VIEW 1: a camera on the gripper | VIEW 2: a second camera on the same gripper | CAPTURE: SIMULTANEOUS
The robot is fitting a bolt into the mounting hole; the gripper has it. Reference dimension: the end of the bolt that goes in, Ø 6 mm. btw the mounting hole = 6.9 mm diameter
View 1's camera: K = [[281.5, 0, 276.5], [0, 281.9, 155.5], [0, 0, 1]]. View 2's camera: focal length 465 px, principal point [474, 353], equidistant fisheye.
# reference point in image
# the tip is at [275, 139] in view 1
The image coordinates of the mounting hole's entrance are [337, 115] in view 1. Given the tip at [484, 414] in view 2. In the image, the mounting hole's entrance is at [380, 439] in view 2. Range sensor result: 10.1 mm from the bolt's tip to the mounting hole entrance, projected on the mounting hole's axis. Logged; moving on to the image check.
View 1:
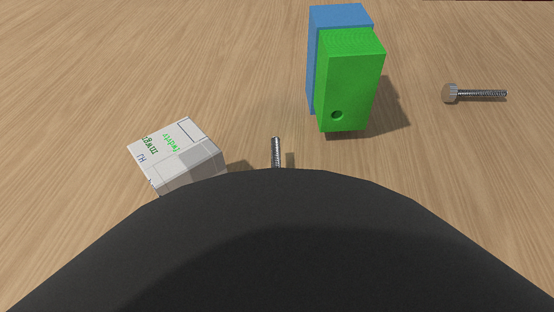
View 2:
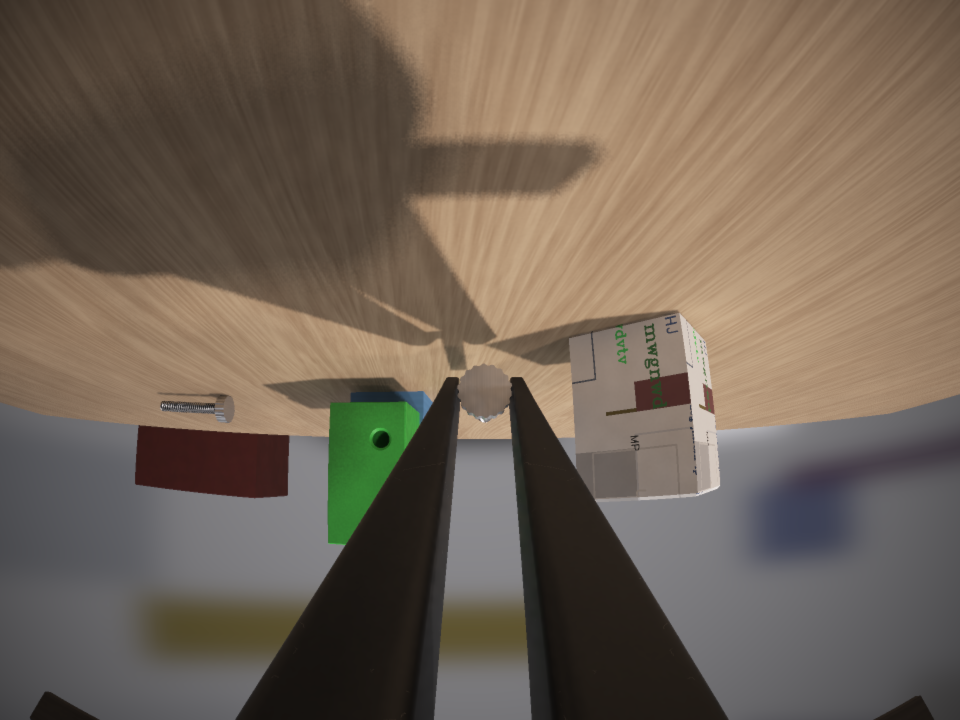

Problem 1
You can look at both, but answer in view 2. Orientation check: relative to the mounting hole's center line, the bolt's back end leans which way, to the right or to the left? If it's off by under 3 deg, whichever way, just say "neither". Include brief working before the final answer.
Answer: Tip at [484, 414]
30 mm back along its center line: [484, 399]
If it were straight, that would be at [480, 399]
The difference has a component of 3.8 px to the right
At about 3.45 px/mm, that's 3.8 / 3.45 = 1.1 mm
Its back end leans asin(1.1 / 30) = 2° that way, so its tip points to the left
Answer: neither
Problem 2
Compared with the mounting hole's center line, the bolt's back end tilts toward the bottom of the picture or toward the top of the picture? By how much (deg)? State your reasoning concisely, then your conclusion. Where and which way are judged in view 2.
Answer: Tip at [484, 414]
30 mm back along its center line: [484, 399]
If it were straight, that would be at [480, 399]
The difference has a component of 0.2 px toward the bottom of the picture
At about 3.39 px/mm, that's 0.2 / 3.39 = 0.1 mm
Its back end leans asin(0.1 / 30) = 0° that way
Answer: 0 deg
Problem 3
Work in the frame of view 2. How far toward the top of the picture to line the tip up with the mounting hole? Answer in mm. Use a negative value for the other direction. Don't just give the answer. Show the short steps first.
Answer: Tip at [484, 414], mounting hole at [380, 439]
Gap along the axis ≈ 10.1 mm
Pushed straight in, it lands at [485, 418]
Its miss has a component of 21.1 px toward the top of the picture
Scale that way ≈ 2.63 px/mm
Offset = 21.1 / 2.63 = 8.0 mm
Answer: -8.0
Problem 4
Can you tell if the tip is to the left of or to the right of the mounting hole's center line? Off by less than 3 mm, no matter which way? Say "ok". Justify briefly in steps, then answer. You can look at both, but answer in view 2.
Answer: Tip at [484, 414], mounting hole at [380, 439]
Gap along the axis ≈ 10.1 mm
Pushed straight in, it lands at [485, 418]
Its miss has a component of 105.4 px to the right
Scale that way ≈ 2.63 px/mm
Offset = 105.4 / 2.63 = 40.1 mm
Answer: right
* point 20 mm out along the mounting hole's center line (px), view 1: [343, 137]
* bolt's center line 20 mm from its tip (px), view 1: [276, 163]
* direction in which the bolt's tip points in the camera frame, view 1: [-0.02, -0.75, 0.66]
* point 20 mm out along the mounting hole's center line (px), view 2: [365, 433]
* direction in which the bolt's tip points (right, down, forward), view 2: [0.02, 0.27, 0.96]
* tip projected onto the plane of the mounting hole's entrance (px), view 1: [274, 128]
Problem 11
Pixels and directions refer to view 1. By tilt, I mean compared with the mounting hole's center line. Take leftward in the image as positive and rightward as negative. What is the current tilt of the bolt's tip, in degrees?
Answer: -2°
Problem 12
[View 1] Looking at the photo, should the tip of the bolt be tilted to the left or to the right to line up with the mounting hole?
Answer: To the left.
